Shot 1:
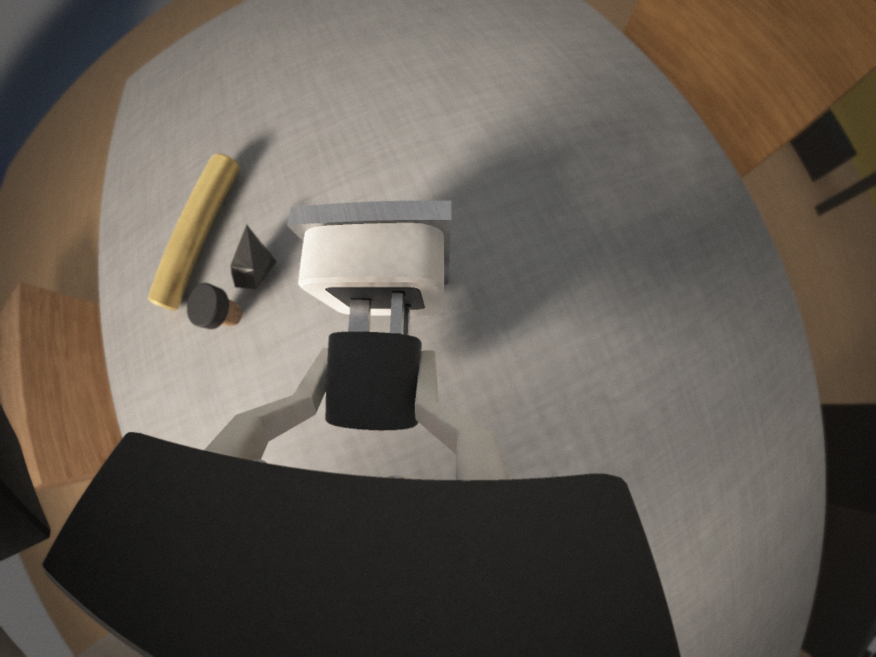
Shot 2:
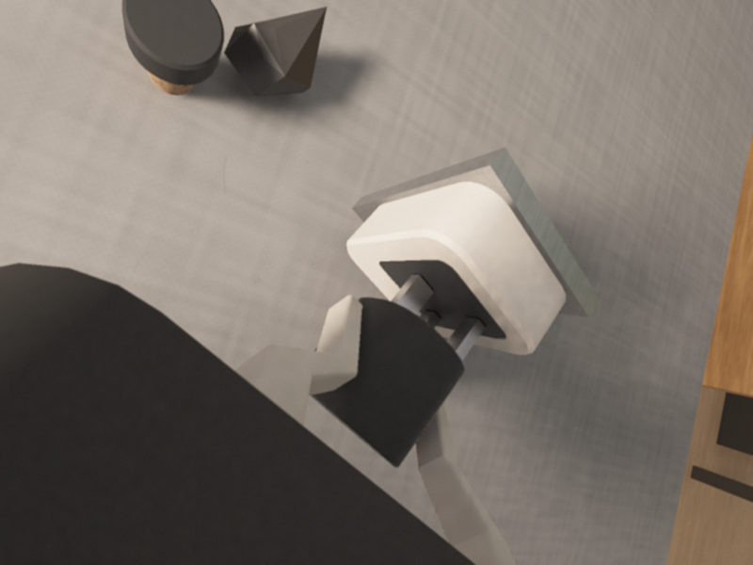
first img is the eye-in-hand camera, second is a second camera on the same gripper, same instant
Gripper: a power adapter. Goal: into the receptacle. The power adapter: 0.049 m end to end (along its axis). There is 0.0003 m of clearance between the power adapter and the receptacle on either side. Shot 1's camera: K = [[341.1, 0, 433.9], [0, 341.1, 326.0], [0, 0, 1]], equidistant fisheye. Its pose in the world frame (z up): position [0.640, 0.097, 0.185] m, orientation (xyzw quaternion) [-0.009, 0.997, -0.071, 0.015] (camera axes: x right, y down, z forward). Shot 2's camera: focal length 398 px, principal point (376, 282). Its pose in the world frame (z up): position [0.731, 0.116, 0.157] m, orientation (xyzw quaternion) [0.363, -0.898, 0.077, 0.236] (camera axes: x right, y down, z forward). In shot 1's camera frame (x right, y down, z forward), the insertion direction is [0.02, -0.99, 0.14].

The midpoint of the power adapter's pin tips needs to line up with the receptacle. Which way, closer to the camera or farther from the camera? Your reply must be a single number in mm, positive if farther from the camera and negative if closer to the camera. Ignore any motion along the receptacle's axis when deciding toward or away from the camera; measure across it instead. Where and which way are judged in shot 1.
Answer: 0.1

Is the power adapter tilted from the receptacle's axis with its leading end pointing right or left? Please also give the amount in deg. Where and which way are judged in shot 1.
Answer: right, 1 degree
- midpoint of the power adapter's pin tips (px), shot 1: (378, 300)
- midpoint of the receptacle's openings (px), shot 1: (379, 299)
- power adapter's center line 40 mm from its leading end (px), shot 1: (374, 399)
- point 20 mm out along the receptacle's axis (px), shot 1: (377, 348)
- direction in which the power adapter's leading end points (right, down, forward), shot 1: [0.03, -0.99, 0.15]
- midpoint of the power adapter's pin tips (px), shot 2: (436, 298)
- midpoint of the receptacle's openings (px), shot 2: (437, 298)
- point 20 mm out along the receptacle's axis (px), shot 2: (401, 345)
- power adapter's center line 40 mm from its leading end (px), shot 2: (360, 396)
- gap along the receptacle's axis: 0.3 mm
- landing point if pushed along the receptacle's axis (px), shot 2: (437, 297)
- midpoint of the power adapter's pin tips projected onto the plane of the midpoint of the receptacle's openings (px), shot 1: (378, 299)

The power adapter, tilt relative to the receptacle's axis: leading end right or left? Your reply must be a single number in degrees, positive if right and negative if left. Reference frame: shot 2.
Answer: 0

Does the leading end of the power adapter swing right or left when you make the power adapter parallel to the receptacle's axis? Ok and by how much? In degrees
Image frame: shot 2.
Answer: 0 degrees
